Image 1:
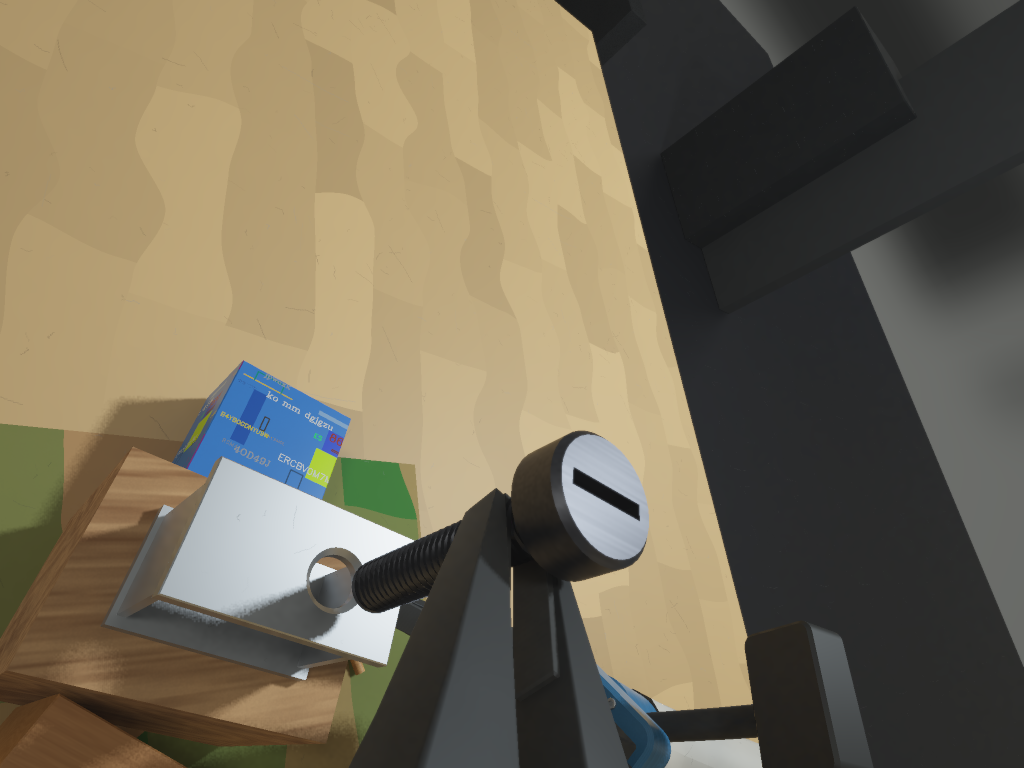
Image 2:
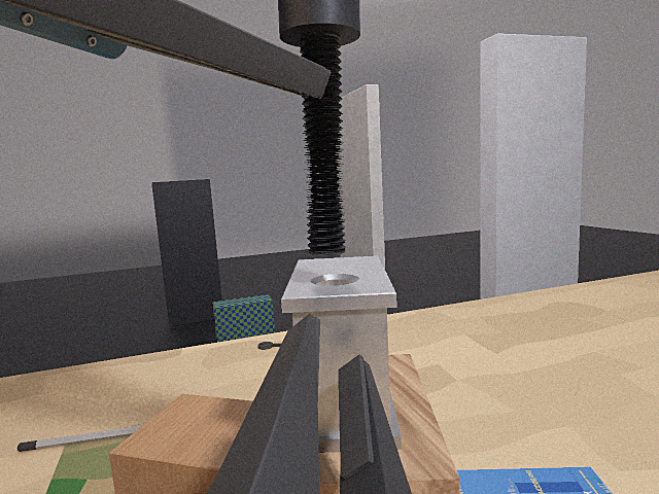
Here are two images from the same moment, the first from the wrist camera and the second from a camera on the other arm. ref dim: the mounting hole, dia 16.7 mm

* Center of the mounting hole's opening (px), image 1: [337, 579]
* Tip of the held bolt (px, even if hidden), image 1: [373, 587]
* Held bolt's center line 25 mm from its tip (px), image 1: [418, 569]
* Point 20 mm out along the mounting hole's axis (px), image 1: [369, 567]
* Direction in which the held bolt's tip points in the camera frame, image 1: [-0.65, 0.41, 0.64]
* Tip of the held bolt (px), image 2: [326, 253]
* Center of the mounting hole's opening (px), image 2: [334, 279]
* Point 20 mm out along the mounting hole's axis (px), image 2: [332, 232]
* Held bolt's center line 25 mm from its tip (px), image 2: [324, 190]
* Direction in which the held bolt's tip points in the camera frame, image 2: [0.03, 0.99, 0.15]
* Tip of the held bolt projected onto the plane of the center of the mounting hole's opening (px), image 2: [328, 283]
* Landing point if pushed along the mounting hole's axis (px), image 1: [352, 594]

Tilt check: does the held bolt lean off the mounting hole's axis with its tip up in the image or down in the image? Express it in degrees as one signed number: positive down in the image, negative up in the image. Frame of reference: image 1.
2

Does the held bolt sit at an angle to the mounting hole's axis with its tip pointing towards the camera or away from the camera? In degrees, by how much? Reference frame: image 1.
0°

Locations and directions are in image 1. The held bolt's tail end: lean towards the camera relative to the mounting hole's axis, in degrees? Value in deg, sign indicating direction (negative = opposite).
0

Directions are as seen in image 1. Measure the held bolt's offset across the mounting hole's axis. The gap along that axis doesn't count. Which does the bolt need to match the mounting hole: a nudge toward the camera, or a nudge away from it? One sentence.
It needs a nudge toward the camera.

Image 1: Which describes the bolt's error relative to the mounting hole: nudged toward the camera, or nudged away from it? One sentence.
It's nudged away from the camera.

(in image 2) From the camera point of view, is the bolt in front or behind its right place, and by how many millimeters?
In front, 7 mm

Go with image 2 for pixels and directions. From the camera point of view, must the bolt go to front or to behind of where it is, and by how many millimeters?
To behind, 7 mm

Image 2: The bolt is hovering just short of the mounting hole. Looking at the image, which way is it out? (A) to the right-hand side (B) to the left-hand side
B

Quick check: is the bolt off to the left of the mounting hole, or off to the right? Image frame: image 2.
It's off to the left.
